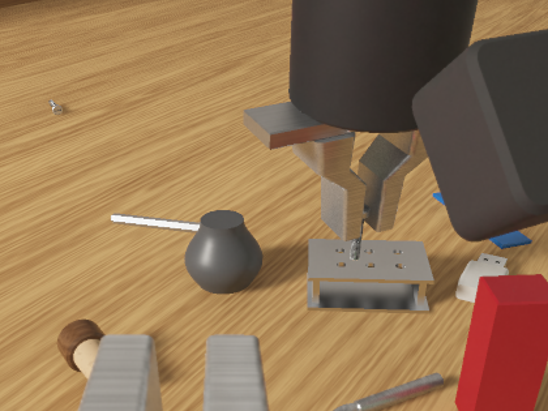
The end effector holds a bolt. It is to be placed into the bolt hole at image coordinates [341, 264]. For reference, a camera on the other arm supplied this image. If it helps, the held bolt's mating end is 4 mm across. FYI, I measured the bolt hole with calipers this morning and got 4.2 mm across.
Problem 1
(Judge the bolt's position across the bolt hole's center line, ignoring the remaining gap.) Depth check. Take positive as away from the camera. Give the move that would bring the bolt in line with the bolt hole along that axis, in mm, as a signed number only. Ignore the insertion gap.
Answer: +7.4
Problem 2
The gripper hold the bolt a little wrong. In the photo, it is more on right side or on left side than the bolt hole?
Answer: Right side
